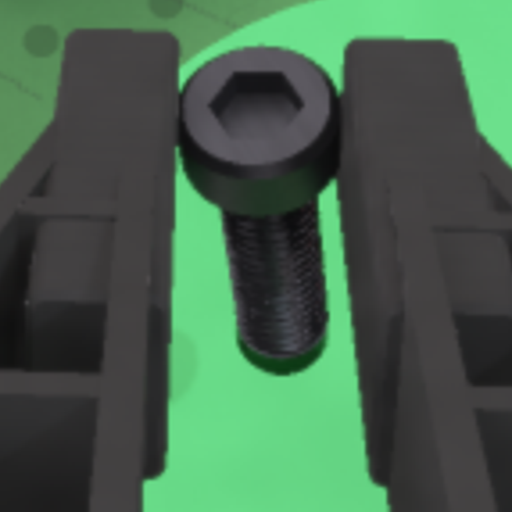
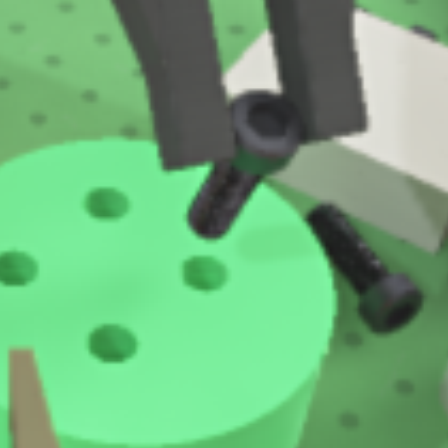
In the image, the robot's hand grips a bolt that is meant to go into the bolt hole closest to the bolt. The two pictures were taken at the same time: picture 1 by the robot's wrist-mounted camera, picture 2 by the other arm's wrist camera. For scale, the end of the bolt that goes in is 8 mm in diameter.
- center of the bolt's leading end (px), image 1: [283, 320]
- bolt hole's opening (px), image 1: [282, 329]
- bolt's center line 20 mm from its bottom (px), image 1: [266, 184]
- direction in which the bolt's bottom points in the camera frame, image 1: [0.10, 0.60, 0.79]
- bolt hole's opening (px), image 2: [204, 273]
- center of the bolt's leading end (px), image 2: [207, 221]
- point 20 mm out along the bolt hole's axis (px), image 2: [220, 188]
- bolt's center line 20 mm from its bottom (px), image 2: [245, 157]
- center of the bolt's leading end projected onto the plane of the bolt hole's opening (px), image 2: [199, 264]
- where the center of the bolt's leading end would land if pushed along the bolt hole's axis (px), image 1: [281, 351]

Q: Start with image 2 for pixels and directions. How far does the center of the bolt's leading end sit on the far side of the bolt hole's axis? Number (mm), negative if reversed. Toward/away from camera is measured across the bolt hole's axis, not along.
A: 1.8

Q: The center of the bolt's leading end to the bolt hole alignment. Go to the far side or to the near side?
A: near side

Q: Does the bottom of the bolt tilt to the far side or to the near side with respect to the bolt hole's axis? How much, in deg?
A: 12.7° to the far side

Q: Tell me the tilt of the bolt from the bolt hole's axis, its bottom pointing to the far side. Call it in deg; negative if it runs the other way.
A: 12.7

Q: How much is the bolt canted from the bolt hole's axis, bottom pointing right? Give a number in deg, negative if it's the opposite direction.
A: -11.5

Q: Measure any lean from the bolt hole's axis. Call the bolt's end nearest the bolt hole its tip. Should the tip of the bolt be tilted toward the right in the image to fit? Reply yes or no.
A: yes

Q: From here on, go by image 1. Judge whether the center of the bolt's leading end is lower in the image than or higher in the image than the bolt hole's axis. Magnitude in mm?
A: 2.1 mm lower

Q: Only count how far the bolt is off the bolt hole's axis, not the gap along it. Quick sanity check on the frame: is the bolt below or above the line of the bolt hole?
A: Below
